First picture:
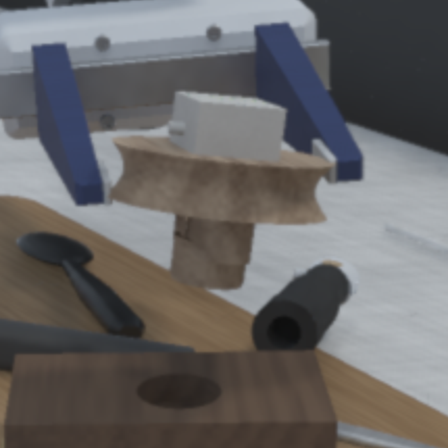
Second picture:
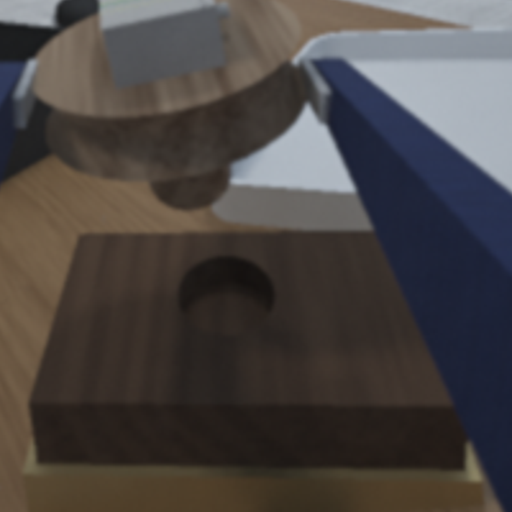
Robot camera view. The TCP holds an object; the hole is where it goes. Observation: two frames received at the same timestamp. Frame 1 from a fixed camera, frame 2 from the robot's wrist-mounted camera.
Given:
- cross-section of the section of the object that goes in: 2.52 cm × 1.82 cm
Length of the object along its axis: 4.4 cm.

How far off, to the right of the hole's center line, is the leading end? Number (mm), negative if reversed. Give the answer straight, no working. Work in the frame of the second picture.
-7
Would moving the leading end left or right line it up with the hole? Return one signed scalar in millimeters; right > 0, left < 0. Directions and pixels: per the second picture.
7
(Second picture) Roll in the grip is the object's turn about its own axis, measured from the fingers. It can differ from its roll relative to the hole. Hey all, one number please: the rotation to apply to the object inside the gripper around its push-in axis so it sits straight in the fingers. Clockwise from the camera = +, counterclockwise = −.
5°
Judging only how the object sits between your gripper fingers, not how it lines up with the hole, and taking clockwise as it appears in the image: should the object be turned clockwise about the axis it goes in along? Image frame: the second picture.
Yes
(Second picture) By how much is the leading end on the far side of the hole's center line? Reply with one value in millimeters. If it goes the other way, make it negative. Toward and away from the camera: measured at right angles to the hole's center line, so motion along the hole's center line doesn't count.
1
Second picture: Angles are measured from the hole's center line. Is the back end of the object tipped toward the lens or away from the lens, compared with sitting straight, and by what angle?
Toward the lens, 6°
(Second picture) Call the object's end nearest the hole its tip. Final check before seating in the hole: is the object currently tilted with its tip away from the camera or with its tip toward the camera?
It is tilted with its tip 6° away from the camera.
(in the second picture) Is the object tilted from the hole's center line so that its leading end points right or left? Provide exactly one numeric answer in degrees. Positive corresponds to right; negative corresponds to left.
7
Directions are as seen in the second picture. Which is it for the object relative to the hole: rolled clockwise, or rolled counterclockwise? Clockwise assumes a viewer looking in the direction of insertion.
counterclockwise
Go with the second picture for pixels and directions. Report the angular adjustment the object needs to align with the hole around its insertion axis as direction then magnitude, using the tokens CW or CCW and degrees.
CW 9
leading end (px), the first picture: [206, 281]
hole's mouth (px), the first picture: [178, 390]
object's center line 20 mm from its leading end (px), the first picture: [216, 200]
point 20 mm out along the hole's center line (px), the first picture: [179, 314]
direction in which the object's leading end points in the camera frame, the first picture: [-0.10, 0.95, 0.31]
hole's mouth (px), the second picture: [226, 292]
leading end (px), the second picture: [190, 177]
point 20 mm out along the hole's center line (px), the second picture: [222, 214]
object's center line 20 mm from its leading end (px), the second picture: [173, 96]
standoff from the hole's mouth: 29 mm
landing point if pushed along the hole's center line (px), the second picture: [196, 291]
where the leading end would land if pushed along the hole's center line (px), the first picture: [204, 391]
